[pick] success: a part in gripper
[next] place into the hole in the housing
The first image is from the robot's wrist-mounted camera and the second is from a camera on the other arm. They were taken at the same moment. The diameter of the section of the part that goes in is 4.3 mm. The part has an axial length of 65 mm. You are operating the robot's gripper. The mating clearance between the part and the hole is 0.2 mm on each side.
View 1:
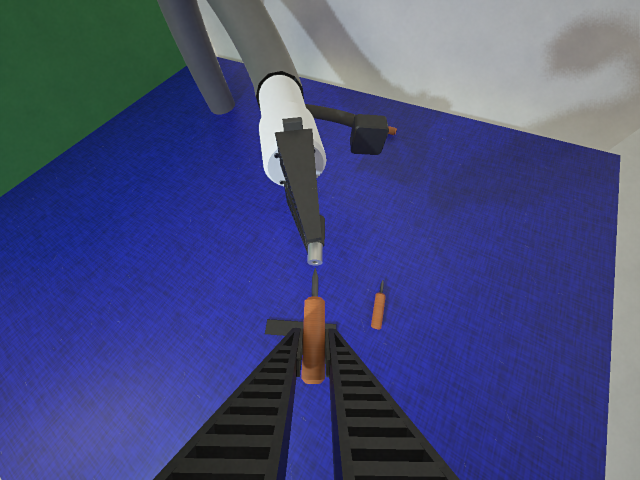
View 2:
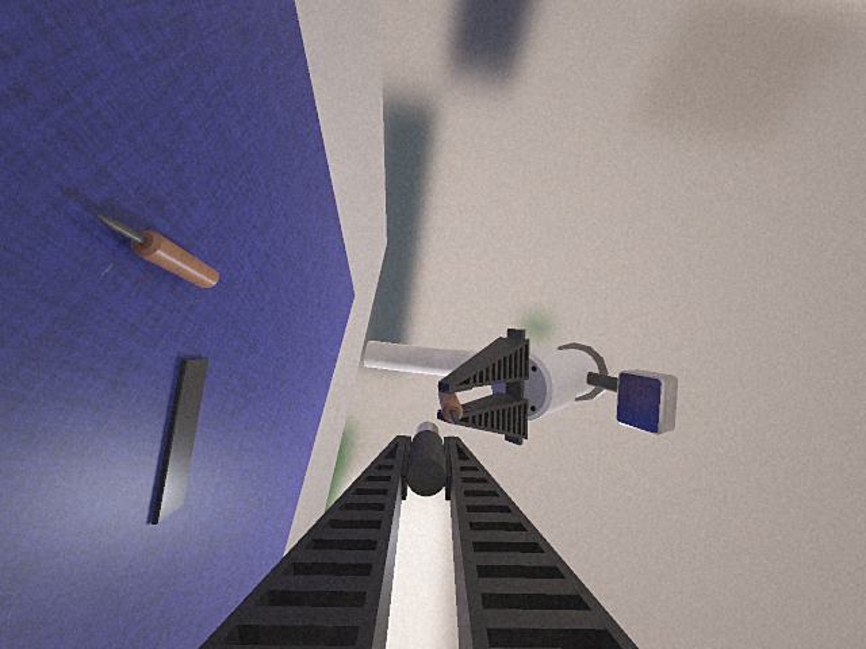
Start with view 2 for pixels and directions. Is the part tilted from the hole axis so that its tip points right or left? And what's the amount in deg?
right, 2°

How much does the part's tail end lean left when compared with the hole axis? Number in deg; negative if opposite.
2

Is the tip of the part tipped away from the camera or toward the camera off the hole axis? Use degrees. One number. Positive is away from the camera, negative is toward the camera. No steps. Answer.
1

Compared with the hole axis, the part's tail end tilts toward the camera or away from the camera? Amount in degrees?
toward, 1°
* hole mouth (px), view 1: [314, 262]
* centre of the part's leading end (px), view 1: [315, 268]
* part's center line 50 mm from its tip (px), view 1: [313, 352]
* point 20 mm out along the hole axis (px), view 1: [314, 288]
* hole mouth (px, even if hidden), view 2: [427, 433]
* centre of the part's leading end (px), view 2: [457, 424]
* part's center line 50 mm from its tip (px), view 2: [448, 398]
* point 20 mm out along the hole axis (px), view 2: [427, 419]
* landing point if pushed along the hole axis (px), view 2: [459, 432]
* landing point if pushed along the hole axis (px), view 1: [315, 253]
